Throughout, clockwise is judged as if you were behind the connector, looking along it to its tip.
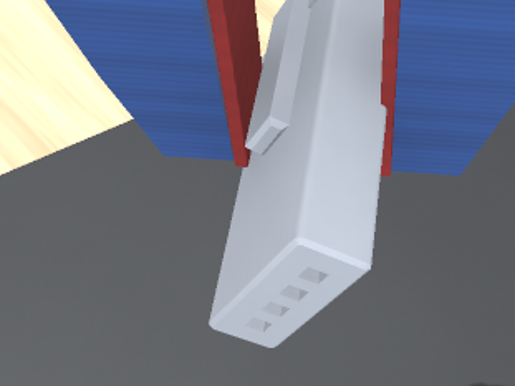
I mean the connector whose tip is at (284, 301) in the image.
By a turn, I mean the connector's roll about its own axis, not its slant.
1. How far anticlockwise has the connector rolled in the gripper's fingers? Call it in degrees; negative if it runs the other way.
30
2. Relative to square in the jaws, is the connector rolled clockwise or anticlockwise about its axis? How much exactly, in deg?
anticlockwise, 30 degrees
